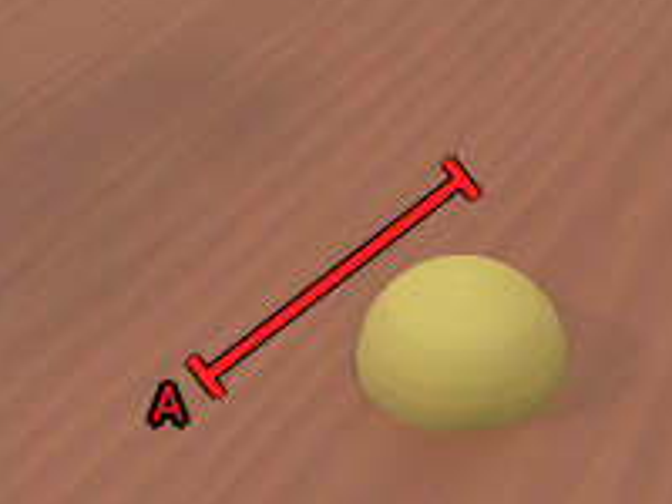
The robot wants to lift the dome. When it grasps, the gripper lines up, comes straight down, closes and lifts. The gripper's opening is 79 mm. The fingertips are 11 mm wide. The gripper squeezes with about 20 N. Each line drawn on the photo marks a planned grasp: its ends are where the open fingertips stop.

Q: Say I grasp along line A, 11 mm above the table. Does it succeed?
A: No
